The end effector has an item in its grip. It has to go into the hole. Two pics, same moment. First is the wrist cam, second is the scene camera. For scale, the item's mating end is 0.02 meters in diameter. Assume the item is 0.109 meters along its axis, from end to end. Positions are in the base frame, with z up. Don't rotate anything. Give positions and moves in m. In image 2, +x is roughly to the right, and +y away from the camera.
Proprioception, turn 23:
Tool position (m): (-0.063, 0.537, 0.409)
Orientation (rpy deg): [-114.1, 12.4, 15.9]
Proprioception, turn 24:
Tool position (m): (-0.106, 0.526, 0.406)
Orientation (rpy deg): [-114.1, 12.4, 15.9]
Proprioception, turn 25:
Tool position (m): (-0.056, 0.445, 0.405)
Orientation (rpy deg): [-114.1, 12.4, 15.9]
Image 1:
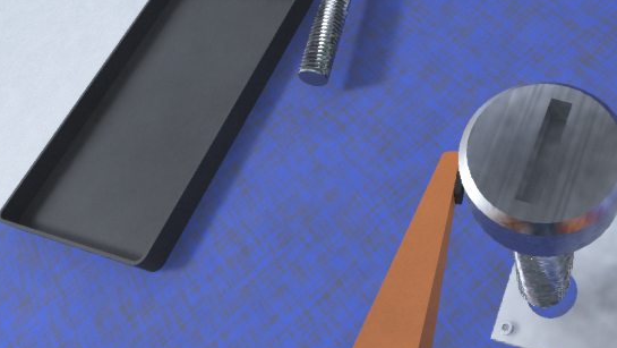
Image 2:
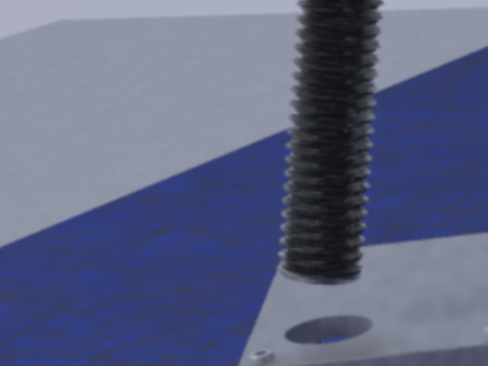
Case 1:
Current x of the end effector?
-0.056

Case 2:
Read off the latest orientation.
[-114.1, 12.4, 15.9]
